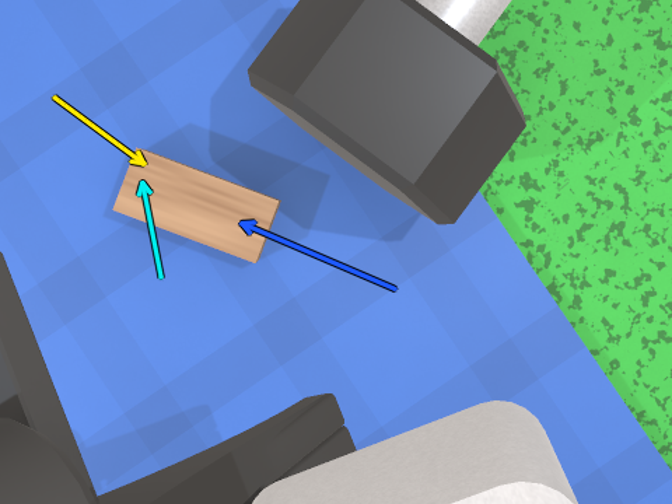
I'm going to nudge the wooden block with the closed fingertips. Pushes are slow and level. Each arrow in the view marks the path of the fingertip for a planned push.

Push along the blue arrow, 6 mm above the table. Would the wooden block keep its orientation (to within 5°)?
Yes.
